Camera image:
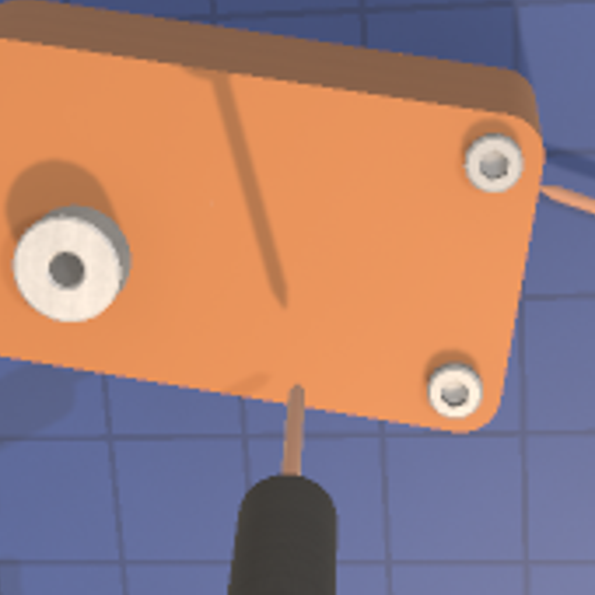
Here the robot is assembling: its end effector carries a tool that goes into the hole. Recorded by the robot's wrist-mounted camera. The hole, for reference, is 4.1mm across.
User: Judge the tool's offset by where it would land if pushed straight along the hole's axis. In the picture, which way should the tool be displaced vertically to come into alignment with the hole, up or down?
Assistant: Up
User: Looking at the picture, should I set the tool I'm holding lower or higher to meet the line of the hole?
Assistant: higher
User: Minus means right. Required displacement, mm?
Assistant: 27.1 mm
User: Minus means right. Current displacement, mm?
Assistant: -27.1 mm
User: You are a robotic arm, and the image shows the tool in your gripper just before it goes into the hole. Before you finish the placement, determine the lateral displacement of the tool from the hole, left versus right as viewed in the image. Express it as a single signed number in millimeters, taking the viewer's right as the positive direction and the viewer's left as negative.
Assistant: +27.1 mm
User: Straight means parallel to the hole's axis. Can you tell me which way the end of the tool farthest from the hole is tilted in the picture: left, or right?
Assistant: Right
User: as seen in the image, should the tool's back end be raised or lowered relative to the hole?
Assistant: it should be raised.
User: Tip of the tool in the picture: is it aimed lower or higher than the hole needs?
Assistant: higher
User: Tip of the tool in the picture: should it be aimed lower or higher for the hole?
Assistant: lower
